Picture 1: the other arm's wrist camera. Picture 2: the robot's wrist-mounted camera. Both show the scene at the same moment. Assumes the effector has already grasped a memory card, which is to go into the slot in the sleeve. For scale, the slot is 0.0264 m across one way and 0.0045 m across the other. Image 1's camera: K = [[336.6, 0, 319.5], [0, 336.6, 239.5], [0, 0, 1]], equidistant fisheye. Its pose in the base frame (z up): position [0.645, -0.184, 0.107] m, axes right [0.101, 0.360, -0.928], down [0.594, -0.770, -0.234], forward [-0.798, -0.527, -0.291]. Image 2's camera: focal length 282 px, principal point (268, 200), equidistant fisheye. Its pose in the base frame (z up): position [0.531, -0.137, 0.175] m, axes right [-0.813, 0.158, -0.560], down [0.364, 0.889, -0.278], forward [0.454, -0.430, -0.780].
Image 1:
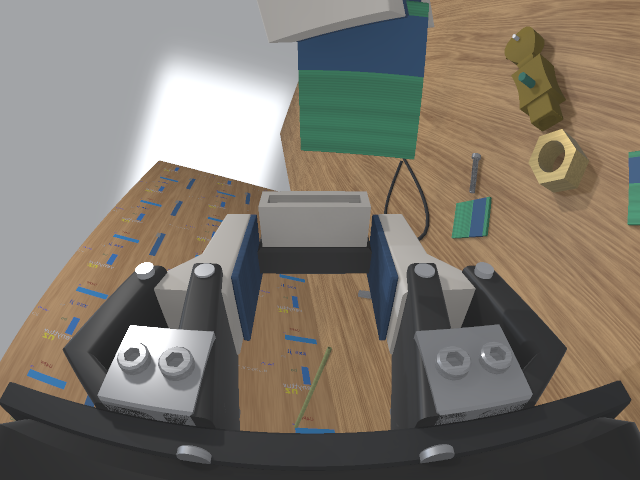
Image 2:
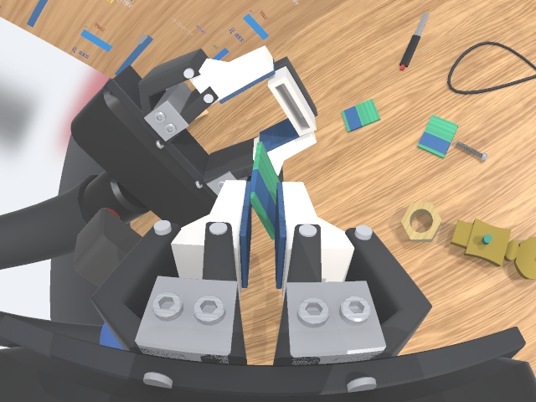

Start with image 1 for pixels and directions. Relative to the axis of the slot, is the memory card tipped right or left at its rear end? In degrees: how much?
Left, 1°
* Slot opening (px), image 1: (314, 198)
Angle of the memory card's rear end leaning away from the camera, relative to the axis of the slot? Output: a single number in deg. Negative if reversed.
-1
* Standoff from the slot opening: 20.8 mm
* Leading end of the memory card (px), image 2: (269, 163)
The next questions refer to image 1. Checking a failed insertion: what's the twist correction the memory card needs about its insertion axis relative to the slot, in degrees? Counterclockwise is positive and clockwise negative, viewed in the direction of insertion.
11°
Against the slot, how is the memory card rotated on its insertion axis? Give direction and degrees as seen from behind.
Clockwise 11°
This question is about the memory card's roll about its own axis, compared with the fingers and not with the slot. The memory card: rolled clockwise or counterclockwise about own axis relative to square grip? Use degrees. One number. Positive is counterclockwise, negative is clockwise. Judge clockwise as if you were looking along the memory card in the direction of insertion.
+21
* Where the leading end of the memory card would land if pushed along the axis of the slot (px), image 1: (351, 233)
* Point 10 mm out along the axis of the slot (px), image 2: (293, 119)
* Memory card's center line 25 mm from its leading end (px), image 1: (361, 33)
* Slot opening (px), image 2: (293, 108)
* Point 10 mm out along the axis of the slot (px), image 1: (314, 166)
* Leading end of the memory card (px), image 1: (357, 152)
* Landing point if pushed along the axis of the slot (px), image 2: (271, 136)
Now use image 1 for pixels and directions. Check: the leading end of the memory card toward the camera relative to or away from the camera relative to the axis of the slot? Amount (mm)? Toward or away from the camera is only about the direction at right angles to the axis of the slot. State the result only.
Toward, 16.2 mm
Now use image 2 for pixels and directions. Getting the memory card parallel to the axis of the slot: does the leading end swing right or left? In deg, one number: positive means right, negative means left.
-1
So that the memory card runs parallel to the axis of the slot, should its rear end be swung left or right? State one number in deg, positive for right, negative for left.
+1
